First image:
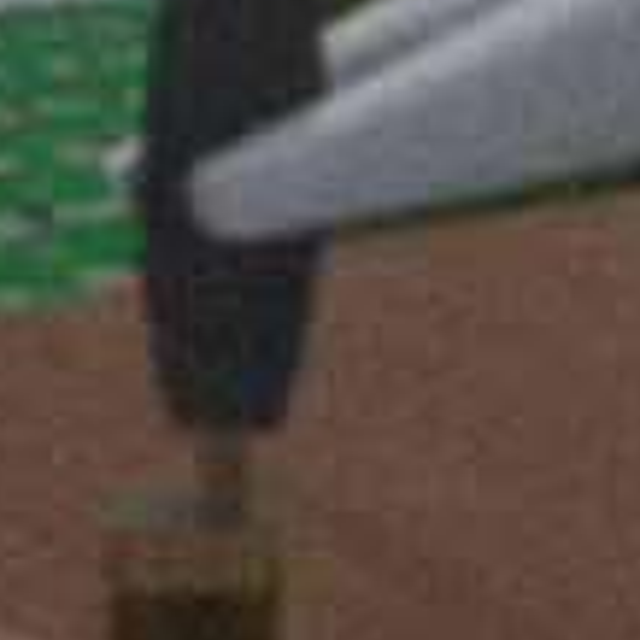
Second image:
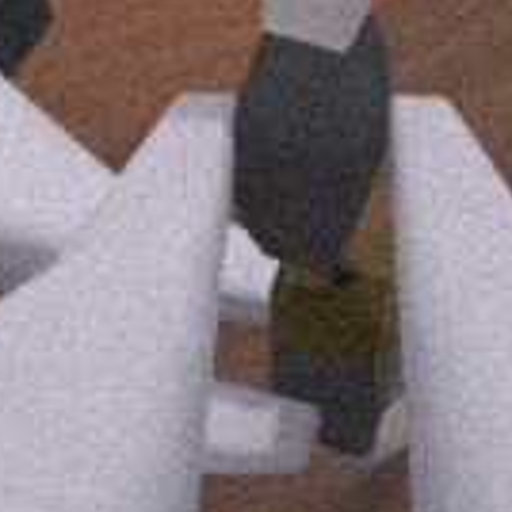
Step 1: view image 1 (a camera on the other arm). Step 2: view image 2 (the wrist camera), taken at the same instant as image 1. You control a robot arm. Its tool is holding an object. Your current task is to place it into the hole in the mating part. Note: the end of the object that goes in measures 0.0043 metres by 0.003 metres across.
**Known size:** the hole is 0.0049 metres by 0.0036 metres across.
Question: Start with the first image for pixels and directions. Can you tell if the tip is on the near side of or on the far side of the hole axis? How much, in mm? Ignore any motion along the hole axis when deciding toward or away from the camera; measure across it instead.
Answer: Near side, 2.5 mm

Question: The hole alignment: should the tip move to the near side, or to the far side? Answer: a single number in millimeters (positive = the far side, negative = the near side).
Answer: 2.5

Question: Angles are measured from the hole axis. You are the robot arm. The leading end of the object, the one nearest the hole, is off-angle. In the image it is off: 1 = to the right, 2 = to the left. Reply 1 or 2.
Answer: 2

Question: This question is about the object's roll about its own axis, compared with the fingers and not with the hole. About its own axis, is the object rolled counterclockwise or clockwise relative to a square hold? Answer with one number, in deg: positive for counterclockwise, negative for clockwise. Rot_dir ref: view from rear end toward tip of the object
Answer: -20

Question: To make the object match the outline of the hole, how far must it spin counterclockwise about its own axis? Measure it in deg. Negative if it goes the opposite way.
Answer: 3

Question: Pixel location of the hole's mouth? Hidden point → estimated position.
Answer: x=193, y=509

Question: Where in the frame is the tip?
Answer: x=223, y=514

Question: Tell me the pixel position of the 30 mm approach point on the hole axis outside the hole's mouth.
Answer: x=193, y=41

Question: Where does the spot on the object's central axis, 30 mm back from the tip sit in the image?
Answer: x=239, y=37

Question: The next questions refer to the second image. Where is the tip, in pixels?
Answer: x=308, y=275

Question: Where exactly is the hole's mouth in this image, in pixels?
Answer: x=337, y=268

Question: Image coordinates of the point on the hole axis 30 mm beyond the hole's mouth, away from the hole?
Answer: x=344, y=63

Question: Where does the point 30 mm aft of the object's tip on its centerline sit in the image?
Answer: x=313, y=78

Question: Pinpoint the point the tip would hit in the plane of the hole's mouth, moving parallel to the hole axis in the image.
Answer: x=308, y=277

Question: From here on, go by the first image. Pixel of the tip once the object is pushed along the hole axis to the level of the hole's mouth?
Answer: x=223, y=517
